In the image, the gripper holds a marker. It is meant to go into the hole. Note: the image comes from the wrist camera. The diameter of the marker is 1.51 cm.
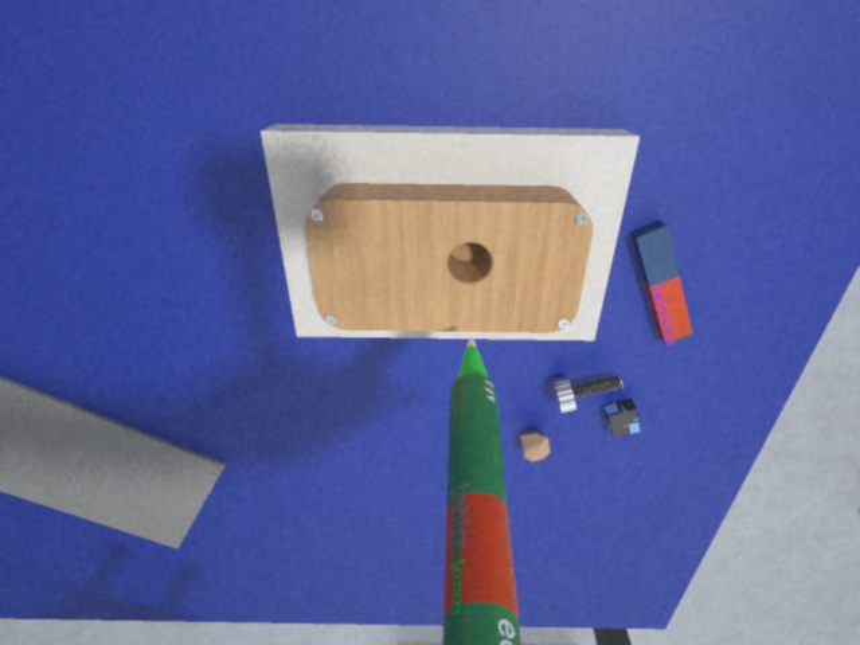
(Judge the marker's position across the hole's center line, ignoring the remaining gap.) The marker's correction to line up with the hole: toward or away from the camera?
Toward
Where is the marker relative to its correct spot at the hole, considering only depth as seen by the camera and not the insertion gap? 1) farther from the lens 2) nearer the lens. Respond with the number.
1
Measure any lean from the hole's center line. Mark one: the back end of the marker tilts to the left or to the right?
left
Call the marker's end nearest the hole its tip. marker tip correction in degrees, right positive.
-2
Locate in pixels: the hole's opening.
[469, 263]
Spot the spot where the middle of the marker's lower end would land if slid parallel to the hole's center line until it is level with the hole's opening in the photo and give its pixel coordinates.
[468, 314]
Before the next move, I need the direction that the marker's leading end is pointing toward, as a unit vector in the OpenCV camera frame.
[0.04, -0.53, 0.85]
